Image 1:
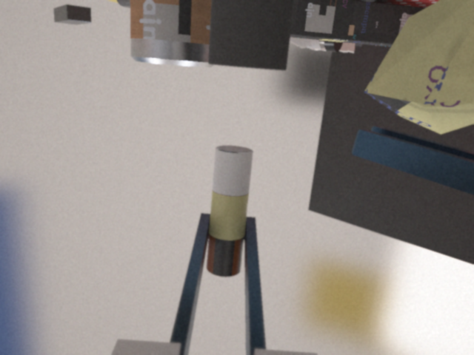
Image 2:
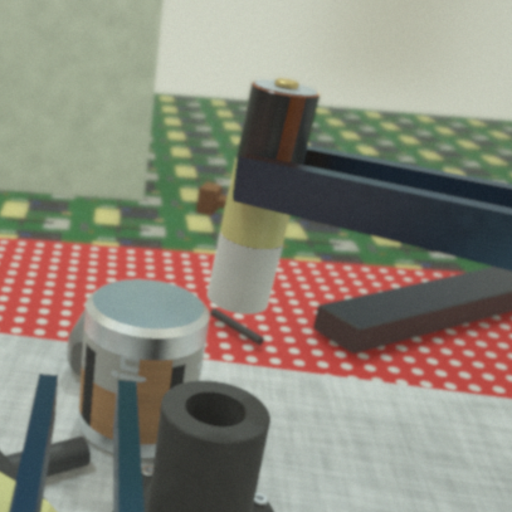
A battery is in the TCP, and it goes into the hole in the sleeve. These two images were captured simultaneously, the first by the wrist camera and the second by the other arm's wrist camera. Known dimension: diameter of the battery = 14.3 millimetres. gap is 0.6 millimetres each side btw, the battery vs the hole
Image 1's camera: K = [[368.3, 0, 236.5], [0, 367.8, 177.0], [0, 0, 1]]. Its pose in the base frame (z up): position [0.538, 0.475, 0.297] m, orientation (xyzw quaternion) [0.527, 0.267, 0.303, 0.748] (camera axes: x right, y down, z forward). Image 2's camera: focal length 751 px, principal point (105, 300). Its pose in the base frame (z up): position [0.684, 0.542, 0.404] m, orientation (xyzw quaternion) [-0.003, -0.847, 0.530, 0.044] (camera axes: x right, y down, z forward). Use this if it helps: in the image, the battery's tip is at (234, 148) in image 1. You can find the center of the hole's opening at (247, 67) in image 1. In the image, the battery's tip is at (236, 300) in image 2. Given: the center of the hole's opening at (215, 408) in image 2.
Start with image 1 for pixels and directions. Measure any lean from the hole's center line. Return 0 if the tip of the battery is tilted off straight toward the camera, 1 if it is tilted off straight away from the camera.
1
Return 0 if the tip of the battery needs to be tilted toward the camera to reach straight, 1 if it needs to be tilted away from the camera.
0
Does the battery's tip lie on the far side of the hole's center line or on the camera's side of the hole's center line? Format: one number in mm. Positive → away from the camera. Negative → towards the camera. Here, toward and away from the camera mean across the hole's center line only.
0.1
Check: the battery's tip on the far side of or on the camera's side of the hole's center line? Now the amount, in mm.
0.1 mm to the far side
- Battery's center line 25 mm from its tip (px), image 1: (228, 211)
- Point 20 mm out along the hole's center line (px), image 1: (242, 123)
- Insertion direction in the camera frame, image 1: [0.08, -0.95, -0.30]
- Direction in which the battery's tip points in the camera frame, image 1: [0.09, -0.96, -0.25]
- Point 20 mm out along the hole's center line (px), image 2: (226, 339)
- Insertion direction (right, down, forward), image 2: [-0.07, 0.90, 0.43]
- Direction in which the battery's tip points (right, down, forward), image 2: [-0.12, 0.88, 0.46]
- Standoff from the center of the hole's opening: 29.5 mm
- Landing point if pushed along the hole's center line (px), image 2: (219, 404)
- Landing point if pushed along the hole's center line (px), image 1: (240, 66)
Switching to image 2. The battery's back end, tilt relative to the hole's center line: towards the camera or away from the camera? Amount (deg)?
1° towards
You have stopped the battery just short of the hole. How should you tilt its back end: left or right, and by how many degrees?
Left, 3°
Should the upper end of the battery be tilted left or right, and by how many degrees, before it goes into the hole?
Left, 3 degrees
